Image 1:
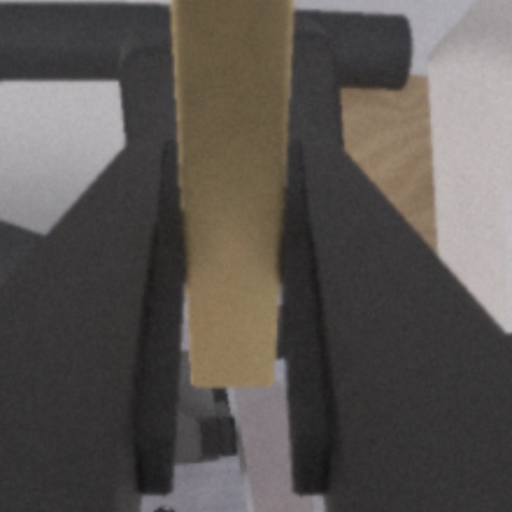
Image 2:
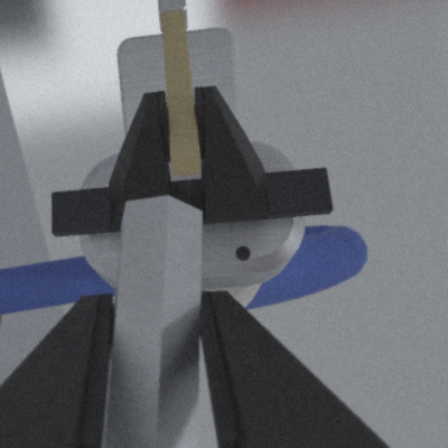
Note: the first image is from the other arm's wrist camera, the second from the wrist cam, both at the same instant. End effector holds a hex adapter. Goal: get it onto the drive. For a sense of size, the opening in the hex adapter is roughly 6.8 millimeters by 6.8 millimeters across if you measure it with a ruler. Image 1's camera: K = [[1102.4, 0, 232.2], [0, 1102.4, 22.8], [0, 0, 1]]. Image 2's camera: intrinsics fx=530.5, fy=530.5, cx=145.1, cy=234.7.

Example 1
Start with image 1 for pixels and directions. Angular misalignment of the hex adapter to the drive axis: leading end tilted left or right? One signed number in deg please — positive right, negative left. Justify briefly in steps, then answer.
Leading end at (281, 331)
30 mm back along its center line: (299, 491)
If it were straight, that would be at (273, 458)
The difference has a component of 26.4 px right
At about 8.21 px/mm, that's 26.4 / 8.21 = 3.2 mm
Its tail end leans asin(3.2 / 30) = 6° that way, so its leading end points left
Answer: -6
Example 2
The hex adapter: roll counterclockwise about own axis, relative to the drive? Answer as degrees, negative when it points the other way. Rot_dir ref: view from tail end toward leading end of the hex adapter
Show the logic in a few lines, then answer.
Across its leading end, its midline runs from (223, 347) to (337, 315)
Matched to the drive, that would run from (221, 334) to (340, 327)
So it's rolled about 15° clockwise
Answer: -15
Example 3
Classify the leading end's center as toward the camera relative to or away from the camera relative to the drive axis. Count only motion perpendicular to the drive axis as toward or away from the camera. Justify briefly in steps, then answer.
Image 1: leading end at (281, 331), drive at (232, 349)
Image 2: leading end at (160, 215), drive at (186, 166)
Let g be the gap along the axis, d the offset away from image 1's camera, and s the offset to the right in image 1
s ≈ 4.3 mm
In image 1 it looks -1.9 mm out along the axis: 0.49 g - 0.87 d + 0.04 s = -1.9
In image 2 it looks 7.8 mm out along the axis: 0.75 g - 0.67 d + 0.03 s = 7.8
Solving: g = 24.9 mm, d = 16.4 mm
Answer: away
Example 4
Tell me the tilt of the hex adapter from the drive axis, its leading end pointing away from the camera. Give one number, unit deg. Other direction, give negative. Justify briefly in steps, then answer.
Leading end at (281, 331)
30 mm back along its center line: (299, 491)
If it were straight, that would be at (273, 458)
The difference has a component of 33.0 px toward the camera
At about 8.1 px/mm, that's 33.0 / 8.1 = 4.1 mm
Its tail end leans asin(4.1 / 30) = 8° that way, so its leading end points away from the camera
Answer: +8
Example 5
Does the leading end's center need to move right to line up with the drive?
no
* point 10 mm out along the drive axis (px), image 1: (232, 410)
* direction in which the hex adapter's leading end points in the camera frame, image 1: [-0.10, -0.81, -0.58]
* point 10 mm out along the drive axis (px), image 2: (189, 202)
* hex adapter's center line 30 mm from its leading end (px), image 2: (150, 399)
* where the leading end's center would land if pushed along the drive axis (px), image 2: (155, 113)
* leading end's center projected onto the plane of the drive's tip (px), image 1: (289, 185)
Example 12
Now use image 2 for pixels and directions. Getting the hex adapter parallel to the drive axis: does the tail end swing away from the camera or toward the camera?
toward
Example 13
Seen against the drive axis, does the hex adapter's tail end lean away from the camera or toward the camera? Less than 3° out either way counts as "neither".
away
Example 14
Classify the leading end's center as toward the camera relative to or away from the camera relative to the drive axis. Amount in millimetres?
toward, 16.0 mm
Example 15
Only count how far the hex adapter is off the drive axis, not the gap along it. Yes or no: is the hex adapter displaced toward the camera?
Yes
